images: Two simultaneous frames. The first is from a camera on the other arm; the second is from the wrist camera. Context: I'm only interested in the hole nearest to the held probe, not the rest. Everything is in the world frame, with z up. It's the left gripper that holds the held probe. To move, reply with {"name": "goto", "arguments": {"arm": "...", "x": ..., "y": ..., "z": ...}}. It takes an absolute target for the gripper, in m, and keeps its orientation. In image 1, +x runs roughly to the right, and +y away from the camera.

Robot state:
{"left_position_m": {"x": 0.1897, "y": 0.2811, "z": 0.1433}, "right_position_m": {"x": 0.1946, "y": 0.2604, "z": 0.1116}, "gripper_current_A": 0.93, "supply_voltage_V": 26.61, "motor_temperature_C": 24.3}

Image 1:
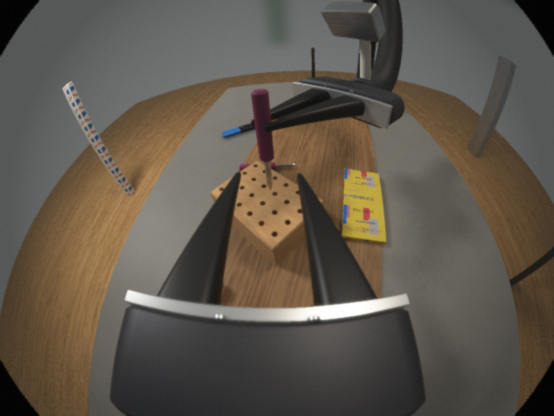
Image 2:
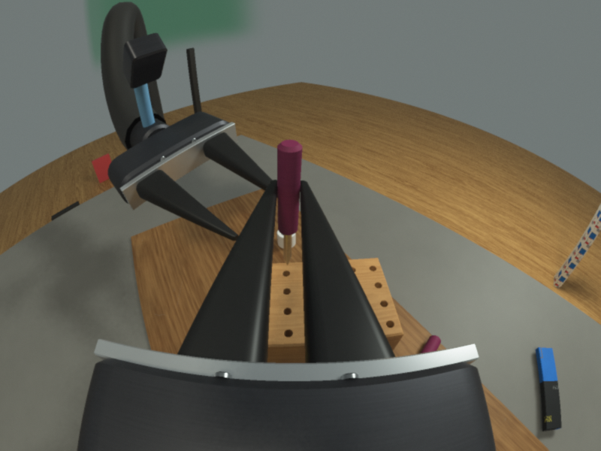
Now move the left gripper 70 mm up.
{"name": "goto", "arguments": {"arm": "left", "x": 0.1897, "y": 0.2811, "z": 0.2133}}
